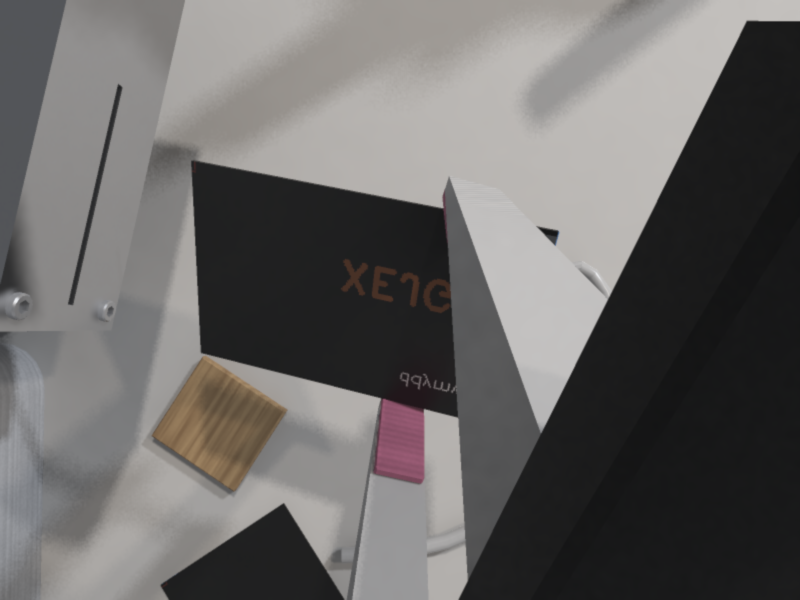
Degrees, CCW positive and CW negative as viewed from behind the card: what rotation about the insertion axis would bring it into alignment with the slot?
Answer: -30°
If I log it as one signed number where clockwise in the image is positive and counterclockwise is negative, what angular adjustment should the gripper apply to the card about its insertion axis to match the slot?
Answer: 30°
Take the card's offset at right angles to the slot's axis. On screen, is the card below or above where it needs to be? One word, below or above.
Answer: below
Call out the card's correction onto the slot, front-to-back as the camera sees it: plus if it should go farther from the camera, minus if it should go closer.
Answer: -8.6 mm
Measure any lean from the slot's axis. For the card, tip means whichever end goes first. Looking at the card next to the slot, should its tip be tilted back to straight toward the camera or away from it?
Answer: Its tip should be tilted back toward the camera.
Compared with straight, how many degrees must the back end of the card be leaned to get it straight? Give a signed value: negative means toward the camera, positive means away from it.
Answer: +6°
